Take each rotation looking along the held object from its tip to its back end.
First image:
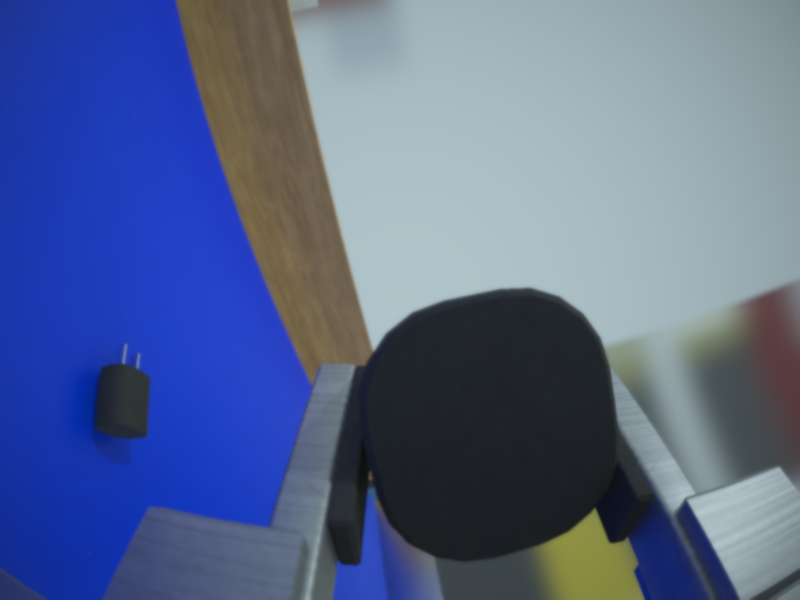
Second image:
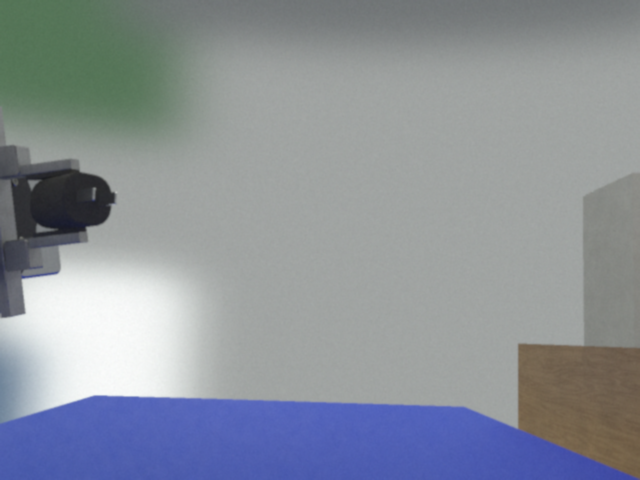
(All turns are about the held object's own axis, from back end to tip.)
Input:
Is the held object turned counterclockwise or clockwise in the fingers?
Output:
clockwise
